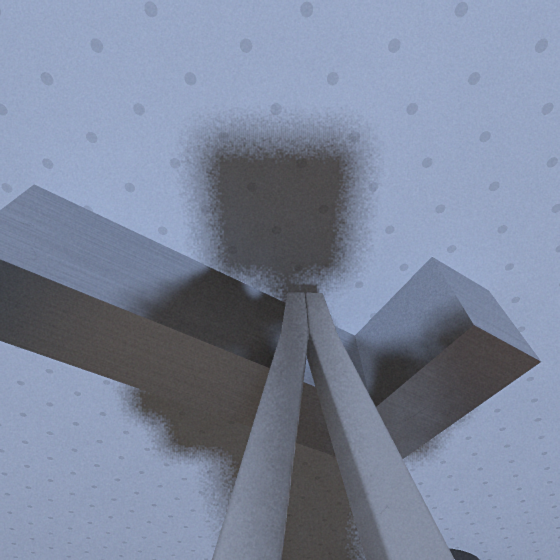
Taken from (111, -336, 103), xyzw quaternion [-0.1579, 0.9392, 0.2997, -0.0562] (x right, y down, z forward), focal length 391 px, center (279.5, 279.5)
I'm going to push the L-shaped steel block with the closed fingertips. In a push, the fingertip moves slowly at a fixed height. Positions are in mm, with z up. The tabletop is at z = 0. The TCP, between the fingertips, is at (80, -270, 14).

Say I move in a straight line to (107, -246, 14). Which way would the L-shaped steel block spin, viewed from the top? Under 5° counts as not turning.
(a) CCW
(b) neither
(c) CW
a
